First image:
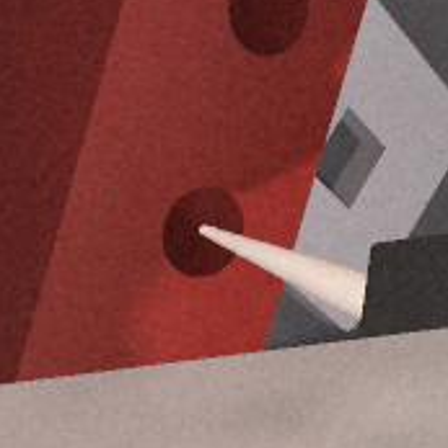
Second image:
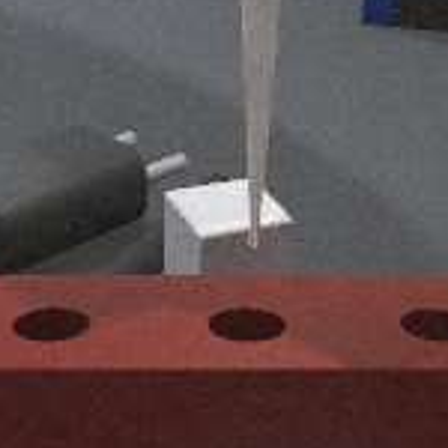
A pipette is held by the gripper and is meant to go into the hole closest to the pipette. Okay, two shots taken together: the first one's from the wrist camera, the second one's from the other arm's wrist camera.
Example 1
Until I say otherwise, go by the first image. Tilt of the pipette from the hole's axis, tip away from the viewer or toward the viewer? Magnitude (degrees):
0.2 deg toward

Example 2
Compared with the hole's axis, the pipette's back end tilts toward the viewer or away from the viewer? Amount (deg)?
0.2 deg away

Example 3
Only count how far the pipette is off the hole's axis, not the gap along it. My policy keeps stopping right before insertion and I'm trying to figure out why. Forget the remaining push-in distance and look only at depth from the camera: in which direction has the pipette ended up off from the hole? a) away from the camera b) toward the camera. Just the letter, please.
b

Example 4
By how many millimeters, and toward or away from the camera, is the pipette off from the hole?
5.9 mm toward the camera.
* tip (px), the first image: (203, 229)
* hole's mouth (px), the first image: (204, 232)
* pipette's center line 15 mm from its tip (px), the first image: (285, 264)
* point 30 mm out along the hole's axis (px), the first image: (368, 300)
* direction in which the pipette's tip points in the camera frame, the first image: [-0.64, -0.25, 0.73]
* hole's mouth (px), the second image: (247, 324)
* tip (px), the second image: (254, 246)
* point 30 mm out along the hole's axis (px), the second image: (254, 98)
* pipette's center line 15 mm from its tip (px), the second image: (257, 136)
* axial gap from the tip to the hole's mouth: 8.7 mm
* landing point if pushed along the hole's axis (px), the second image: (252, 306)
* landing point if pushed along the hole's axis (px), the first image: (162, 212)
